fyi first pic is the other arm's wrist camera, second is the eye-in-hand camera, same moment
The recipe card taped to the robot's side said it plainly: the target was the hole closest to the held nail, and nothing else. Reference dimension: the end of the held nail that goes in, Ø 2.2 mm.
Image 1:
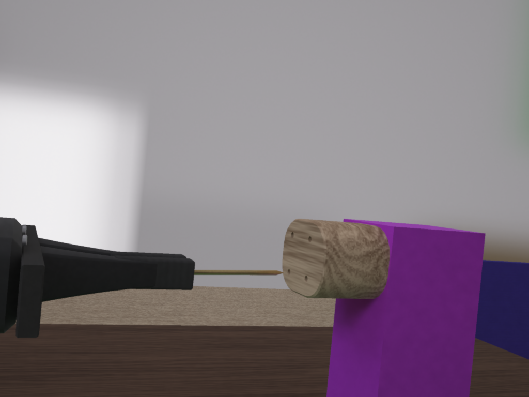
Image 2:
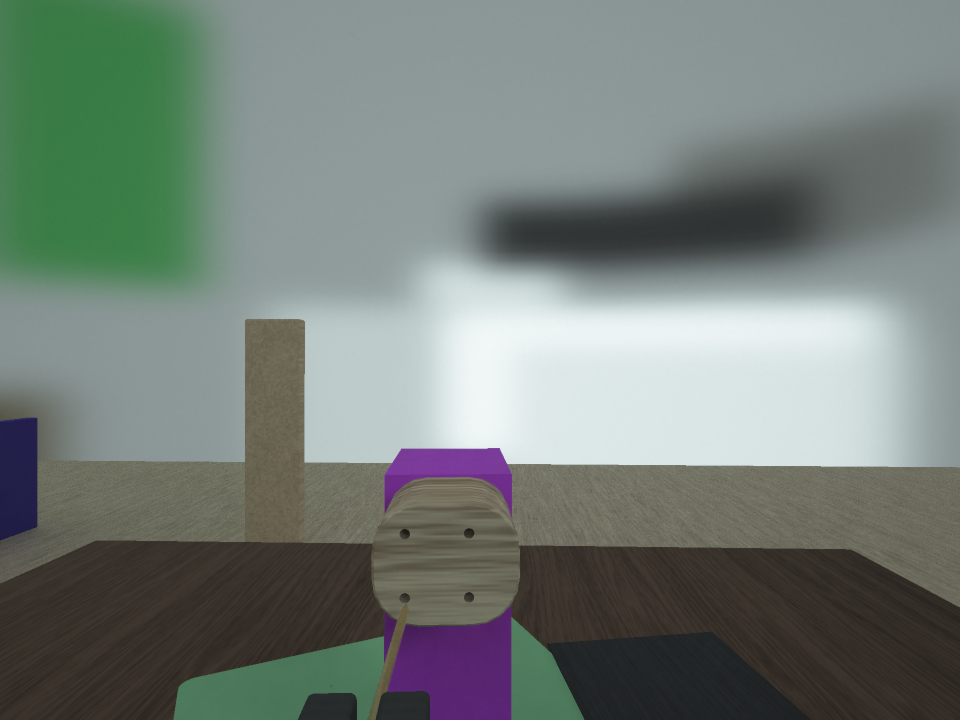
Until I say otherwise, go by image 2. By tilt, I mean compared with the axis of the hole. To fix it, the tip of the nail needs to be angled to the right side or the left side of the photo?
It needs to be angled to the left side.

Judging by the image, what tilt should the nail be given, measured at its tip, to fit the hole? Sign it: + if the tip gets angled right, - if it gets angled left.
-2°

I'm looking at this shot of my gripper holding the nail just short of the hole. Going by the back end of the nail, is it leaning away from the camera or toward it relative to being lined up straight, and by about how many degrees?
Away from the camera, 2°

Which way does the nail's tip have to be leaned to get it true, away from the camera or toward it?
Away

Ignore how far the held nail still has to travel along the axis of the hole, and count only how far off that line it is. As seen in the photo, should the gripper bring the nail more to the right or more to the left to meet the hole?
It should bring it more to the left.

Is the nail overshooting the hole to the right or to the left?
right

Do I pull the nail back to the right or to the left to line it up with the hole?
left
